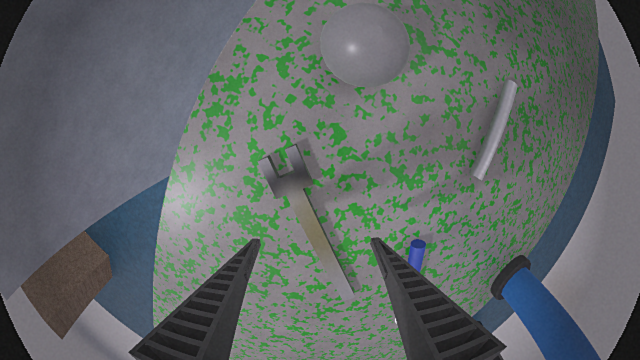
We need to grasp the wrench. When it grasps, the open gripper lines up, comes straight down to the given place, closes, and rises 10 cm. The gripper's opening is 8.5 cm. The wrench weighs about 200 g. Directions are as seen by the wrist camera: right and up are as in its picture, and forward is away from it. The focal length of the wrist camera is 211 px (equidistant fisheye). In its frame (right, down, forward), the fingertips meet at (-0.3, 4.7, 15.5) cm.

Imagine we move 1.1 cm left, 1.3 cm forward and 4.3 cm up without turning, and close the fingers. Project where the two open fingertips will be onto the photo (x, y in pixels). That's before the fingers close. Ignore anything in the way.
(250, 185) and (354, 185)

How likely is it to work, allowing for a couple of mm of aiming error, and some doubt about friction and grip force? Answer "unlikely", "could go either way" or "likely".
likely
